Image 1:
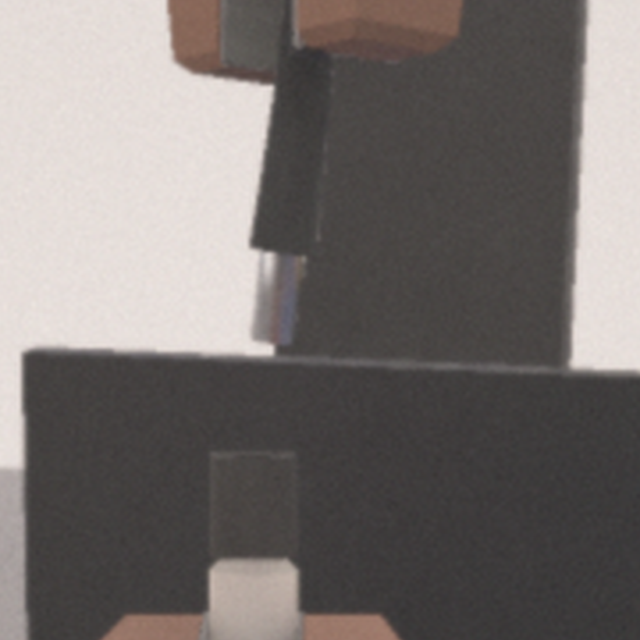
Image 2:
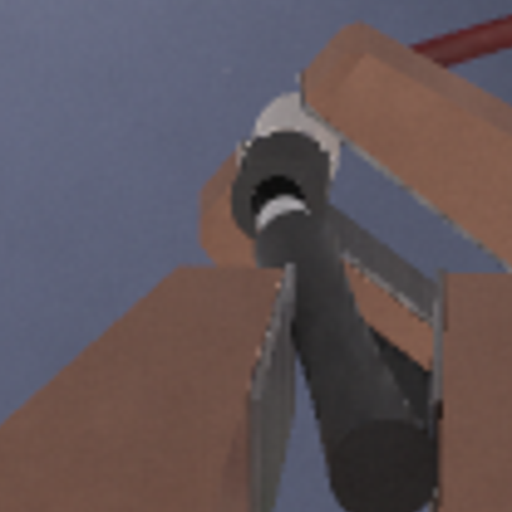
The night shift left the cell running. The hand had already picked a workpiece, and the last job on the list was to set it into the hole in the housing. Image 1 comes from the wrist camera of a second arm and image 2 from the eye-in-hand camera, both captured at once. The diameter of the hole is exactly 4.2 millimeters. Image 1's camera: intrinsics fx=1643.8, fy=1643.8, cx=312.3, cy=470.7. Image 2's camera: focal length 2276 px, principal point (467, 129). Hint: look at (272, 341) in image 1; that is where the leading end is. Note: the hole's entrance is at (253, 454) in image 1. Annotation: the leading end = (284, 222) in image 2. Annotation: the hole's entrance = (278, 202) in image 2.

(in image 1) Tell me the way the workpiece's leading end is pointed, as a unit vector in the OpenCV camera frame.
[-0.12, 0.97, 0.20]
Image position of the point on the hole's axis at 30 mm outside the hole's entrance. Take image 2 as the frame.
(241, 322)
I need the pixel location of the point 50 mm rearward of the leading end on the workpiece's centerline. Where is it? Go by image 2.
(383, 468)
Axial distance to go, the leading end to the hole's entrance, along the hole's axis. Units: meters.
0.0097 m
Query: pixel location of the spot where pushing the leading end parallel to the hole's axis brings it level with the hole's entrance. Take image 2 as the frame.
(294, 188)
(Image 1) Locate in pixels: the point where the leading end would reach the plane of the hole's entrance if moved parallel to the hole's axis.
(272, 454)
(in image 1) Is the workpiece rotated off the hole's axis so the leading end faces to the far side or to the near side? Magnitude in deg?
far side, 7.9°
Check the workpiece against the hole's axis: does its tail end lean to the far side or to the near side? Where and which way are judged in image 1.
near side
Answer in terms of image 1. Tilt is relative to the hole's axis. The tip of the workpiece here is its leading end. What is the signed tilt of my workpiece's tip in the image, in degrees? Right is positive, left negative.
-6.8°
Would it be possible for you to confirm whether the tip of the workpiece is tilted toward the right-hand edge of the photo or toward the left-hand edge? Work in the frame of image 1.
It is tilted toward the left-hand edge.
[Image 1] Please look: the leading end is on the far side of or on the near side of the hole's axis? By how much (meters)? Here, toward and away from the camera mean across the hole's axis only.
near side, 0.0003 m
